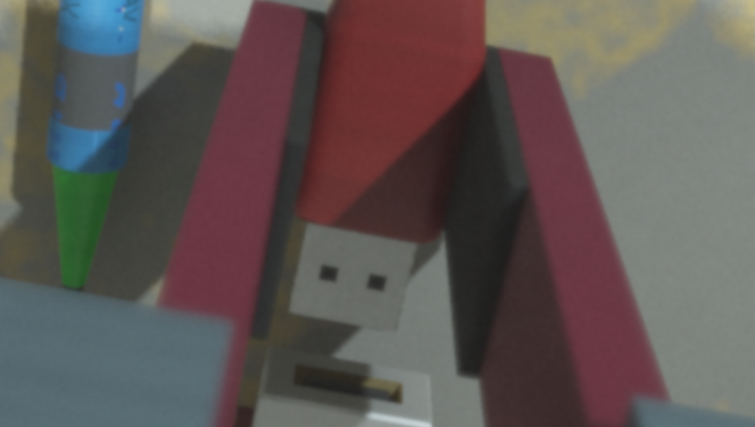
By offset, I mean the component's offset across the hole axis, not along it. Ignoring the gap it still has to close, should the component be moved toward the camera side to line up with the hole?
Yes
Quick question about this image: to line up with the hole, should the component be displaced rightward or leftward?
It should be displaced rightward.
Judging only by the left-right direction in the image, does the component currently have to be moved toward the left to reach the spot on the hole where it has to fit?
No
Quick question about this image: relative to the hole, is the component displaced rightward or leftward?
It's displaced leftward.
